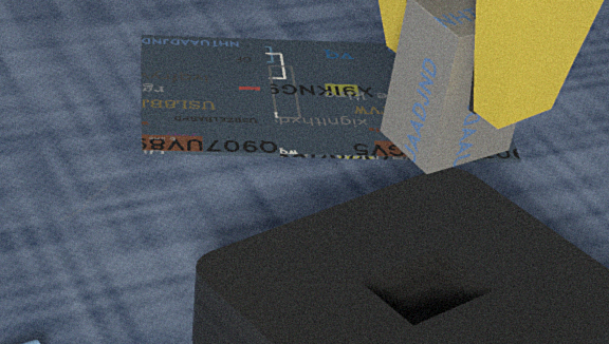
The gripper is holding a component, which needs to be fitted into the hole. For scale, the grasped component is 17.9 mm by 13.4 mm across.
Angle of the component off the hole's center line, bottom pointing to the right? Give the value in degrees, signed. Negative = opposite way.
-4
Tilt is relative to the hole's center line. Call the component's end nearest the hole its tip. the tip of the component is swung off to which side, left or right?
left
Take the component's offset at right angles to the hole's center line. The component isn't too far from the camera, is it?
Yes, it is.
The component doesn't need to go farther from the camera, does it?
No, it doesn't.
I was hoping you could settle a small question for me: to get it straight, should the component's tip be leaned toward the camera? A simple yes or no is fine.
Yes
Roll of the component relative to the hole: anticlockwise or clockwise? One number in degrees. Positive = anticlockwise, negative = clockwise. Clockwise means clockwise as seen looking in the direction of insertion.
-4
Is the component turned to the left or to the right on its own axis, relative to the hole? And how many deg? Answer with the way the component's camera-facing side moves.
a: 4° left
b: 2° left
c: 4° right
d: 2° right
a
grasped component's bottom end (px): (444, 141)
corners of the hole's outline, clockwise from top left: (360, 281), (439, 249), (493, 290), (413, 325)
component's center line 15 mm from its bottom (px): (462, 66)
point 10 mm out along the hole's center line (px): (434, 241)
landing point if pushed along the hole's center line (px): (422, 273)
